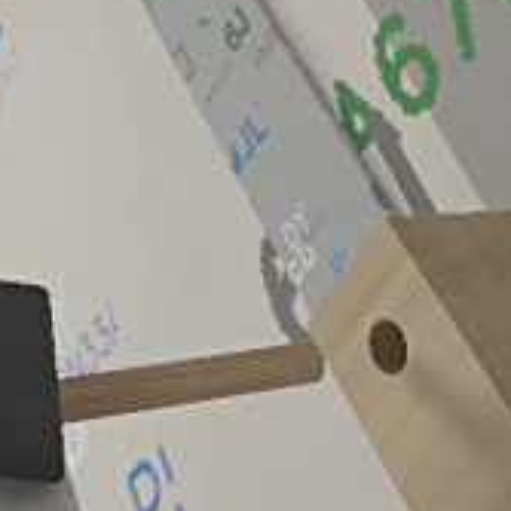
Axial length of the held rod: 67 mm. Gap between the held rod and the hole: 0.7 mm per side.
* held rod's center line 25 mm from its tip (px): (94, 396)
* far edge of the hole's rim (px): (369, 348)
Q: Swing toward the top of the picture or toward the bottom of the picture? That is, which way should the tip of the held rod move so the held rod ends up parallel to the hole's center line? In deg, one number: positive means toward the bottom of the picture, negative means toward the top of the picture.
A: 2.1
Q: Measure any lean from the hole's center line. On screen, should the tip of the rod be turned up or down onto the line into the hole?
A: down
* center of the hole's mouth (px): (387, 346)
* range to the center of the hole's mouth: 15.1 cm
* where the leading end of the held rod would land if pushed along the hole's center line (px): (386, 353)
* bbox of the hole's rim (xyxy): [369, 319, 406, 374]
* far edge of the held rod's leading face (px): (300, 363)
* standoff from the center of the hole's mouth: 9.6 mm
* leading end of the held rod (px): (312, 362)
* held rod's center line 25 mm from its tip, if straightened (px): (96, 385)
